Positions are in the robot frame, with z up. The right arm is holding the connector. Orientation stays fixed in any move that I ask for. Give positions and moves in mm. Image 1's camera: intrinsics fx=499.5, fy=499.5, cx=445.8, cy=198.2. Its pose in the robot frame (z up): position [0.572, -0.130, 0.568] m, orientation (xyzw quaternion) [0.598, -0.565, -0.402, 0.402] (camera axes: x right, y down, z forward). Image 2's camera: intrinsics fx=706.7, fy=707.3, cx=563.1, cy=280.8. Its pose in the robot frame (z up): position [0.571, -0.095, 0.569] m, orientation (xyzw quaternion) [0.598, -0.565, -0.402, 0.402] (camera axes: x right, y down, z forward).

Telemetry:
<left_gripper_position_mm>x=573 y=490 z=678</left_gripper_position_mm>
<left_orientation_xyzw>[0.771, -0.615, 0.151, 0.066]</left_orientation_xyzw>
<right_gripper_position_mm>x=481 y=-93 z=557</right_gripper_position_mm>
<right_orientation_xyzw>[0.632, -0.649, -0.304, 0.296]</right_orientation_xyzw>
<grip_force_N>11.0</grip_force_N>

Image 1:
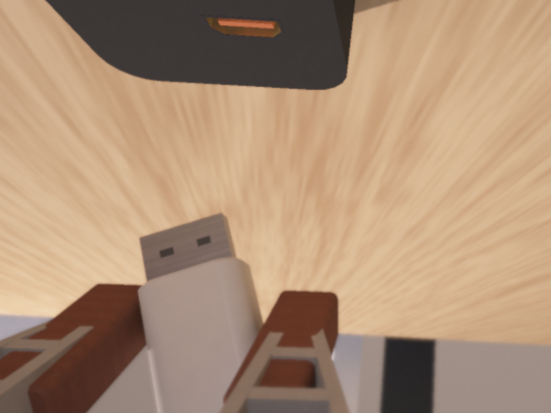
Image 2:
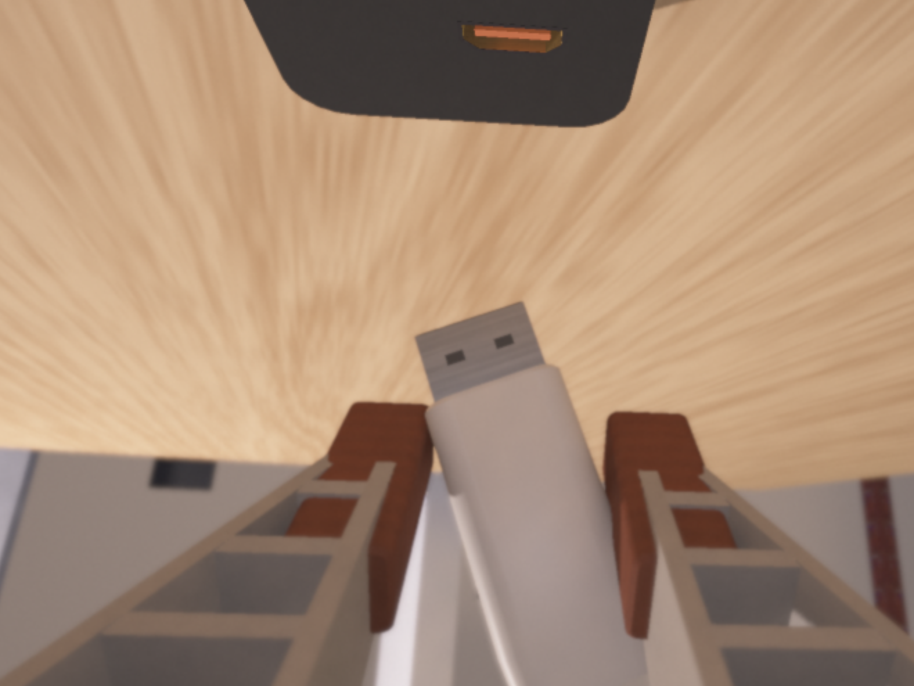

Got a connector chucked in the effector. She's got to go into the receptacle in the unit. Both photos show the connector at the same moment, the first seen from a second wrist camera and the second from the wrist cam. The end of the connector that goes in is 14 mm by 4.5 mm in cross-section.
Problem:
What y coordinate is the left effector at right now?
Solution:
490 mm
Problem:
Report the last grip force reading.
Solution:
11.0 N
